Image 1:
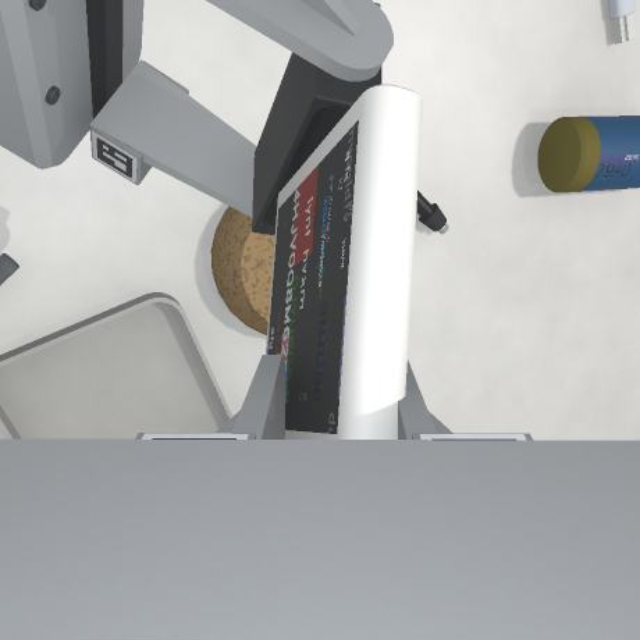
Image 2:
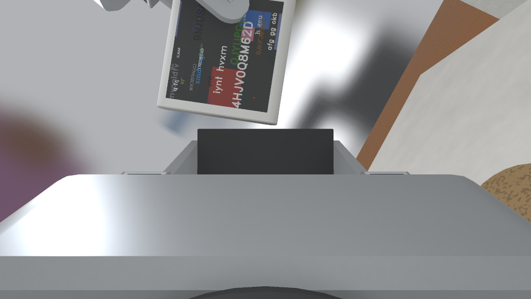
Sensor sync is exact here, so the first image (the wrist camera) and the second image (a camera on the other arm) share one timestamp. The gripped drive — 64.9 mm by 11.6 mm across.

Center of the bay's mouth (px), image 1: [305, 182]
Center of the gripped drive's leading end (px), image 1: [337, 155]
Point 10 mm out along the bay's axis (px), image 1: [305, 217]
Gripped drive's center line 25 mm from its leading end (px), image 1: [329, 264]
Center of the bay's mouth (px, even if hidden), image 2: [265, 130]
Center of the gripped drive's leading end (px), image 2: [217, 116]
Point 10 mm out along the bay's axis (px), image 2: [265, 111]
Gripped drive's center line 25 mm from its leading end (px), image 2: [224, 70]
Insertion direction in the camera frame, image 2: [0.00, 1.00, -0.02]
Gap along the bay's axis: 7.4 mm
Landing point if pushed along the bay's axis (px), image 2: [217, 130]
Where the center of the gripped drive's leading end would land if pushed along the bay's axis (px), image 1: [337, 126]
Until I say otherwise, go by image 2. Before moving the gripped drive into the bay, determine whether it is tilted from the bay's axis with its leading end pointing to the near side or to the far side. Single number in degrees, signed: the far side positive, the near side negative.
2.1
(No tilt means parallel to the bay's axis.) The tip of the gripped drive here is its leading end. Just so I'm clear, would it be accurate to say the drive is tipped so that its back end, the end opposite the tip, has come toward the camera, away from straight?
Yes
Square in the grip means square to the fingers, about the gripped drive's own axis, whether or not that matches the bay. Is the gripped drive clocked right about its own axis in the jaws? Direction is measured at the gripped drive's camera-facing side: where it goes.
No
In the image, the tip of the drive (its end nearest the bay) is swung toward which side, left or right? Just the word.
left
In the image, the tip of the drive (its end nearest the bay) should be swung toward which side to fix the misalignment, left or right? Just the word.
right
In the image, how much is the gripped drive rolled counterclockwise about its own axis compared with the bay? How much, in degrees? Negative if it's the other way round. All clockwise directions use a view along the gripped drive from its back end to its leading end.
-2.6
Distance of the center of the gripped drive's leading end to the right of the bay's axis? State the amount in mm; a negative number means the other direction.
-25.8
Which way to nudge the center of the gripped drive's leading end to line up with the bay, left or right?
Right
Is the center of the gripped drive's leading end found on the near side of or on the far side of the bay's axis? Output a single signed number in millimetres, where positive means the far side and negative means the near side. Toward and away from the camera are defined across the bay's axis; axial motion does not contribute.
2.6
